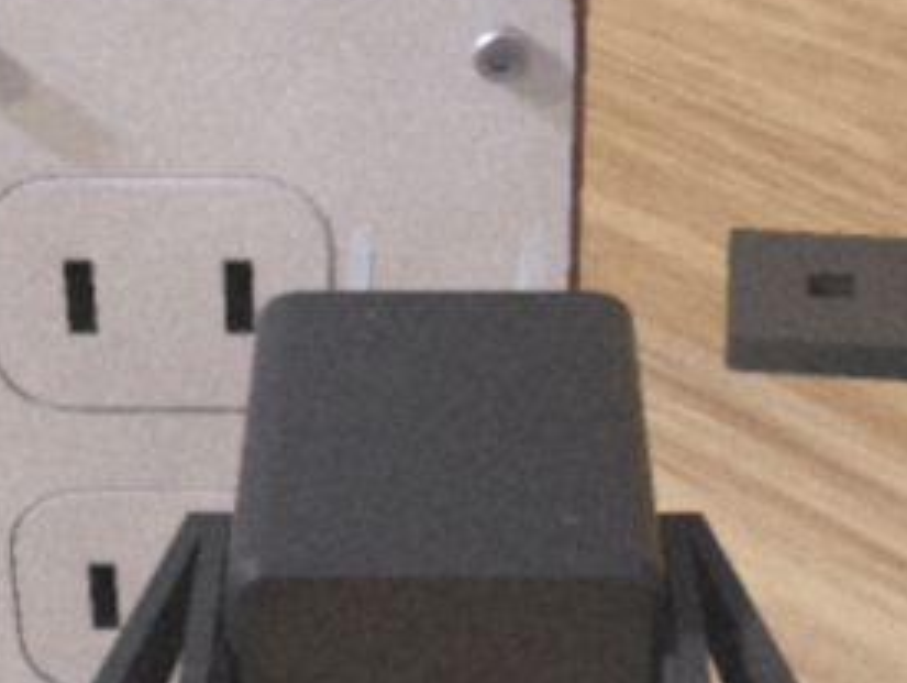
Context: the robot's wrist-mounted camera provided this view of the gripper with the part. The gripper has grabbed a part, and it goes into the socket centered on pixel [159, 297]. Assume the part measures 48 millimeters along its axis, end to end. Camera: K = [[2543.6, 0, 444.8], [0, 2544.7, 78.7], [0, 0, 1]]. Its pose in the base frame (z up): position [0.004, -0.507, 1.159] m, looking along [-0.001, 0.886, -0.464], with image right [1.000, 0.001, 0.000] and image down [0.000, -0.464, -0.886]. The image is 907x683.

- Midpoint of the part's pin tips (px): (446,260)
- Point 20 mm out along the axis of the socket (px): (132,445)
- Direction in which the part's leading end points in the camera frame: [0.00, -0.46, 0.89]
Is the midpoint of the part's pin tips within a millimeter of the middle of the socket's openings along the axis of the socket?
No
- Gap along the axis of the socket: 8.0 mm
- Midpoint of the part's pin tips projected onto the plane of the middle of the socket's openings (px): (446,206)
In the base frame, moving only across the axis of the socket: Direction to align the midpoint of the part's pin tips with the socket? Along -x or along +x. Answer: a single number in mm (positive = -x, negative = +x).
+22.9
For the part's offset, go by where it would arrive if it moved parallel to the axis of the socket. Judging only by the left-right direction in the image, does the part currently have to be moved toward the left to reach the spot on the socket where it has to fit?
Yes
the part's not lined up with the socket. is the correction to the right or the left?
to the left
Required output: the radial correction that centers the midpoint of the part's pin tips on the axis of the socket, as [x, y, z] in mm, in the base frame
[-22.9, 0.0, -8.5]
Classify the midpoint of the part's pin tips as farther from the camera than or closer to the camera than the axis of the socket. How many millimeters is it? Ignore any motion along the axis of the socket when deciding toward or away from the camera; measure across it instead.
Closer, 10.9 mm
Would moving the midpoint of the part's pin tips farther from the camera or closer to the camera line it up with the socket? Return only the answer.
Farther
